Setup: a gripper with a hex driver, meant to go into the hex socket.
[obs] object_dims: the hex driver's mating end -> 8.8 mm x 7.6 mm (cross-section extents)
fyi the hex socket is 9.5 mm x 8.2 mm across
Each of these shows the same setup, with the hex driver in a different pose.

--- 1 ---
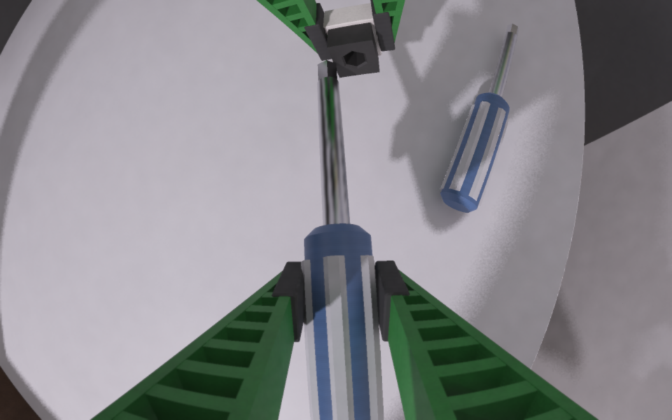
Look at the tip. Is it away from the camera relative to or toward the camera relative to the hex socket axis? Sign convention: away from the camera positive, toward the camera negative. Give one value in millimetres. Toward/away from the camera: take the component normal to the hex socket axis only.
3.6
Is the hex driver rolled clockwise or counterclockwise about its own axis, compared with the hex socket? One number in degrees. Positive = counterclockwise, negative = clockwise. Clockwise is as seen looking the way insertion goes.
-14
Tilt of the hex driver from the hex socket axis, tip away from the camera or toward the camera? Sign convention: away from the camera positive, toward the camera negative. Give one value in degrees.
1
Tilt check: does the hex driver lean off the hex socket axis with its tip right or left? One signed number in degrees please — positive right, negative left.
-4
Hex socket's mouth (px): (354, 60)
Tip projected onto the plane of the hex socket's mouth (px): (327, 65)

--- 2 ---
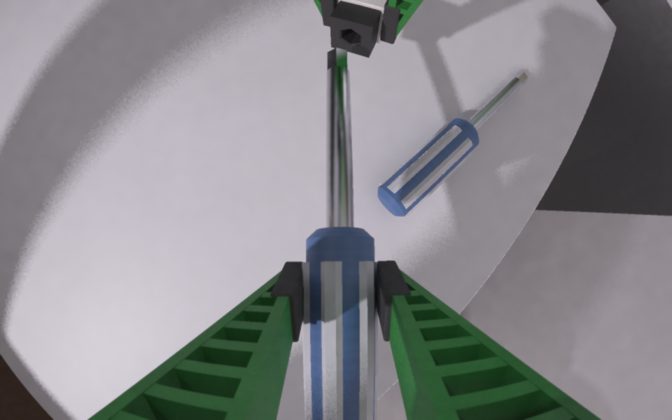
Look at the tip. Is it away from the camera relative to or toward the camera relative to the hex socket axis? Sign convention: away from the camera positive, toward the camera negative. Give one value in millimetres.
-1.0
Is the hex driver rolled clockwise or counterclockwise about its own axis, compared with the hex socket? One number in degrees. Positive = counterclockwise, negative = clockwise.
7
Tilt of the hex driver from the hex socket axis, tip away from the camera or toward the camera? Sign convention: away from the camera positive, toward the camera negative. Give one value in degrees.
7
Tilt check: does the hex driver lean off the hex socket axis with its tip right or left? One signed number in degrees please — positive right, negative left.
-21
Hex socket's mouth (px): (350, 37)
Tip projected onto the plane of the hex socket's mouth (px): (348, 34)

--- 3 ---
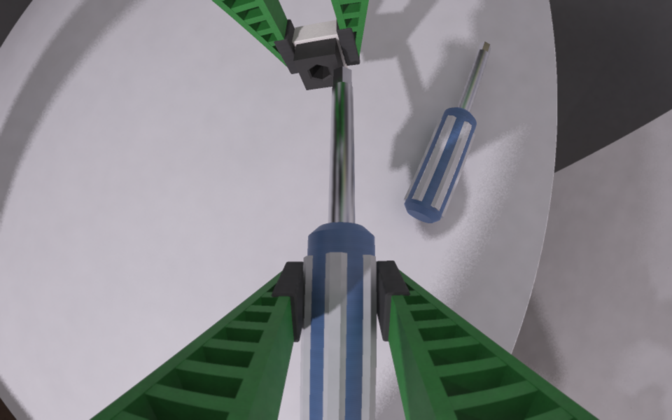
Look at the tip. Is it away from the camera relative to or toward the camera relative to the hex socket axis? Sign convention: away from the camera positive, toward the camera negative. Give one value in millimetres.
-1.9
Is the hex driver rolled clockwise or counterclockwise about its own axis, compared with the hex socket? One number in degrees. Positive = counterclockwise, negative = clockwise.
-11
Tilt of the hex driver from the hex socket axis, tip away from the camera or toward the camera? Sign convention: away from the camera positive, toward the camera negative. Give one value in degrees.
0
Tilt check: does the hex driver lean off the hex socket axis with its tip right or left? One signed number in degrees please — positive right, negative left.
-1
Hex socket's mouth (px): (319, 73)
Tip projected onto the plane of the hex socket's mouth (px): (342, 71)

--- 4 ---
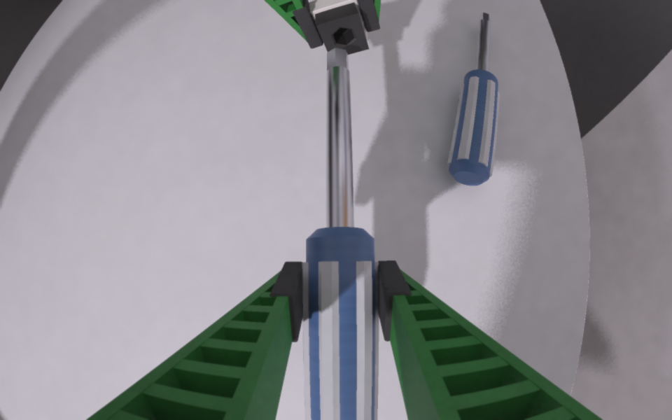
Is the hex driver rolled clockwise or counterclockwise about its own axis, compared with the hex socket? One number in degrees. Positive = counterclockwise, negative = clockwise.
-4
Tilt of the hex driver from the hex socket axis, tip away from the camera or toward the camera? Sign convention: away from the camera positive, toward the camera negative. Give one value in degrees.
-14
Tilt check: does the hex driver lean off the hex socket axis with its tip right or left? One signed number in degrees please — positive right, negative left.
8
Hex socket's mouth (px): (343, 37)
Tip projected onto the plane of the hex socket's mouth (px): (334, 38)

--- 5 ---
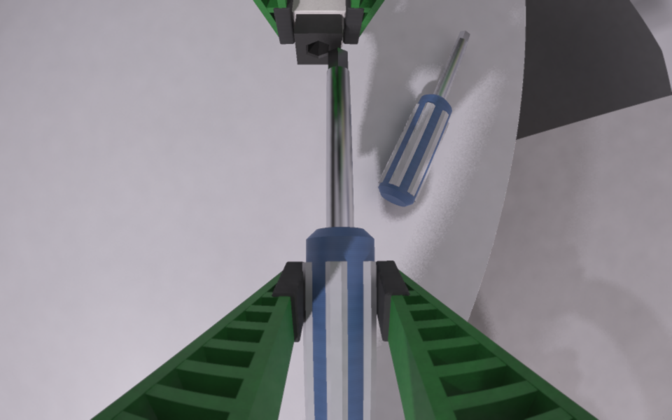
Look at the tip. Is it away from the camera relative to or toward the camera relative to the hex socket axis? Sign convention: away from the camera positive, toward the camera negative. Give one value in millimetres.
0.3
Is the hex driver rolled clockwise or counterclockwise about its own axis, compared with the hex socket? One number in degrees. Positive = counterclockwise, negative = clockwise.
2
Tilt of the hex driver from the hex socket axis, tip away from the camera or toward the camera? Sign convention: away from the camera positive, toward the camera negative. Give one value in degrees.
0
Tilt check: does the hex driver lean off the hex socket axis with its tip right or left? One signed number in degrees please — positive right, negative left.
0
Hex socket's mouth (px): (318, 49)
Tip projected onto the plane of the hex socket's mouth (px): (337, 50)

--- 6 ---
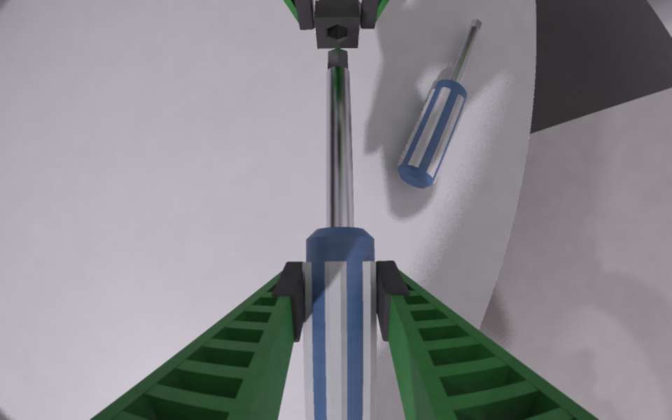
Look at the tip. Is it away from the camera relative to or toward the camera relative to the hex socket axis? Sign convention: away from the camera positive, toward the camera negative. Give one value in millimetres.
0.0
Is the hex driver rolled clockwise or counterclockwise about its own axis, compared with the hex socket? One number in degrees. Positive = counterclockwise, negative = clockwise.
0
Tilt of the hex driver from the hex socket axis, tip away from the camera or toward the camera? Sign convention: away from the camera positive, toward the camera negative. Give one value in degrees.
0
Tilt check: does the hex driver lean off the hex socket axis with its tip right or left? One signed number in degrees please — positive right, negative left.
0
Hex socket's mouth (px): (337, 33)
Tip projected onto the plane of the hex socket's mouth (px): (337, 33)
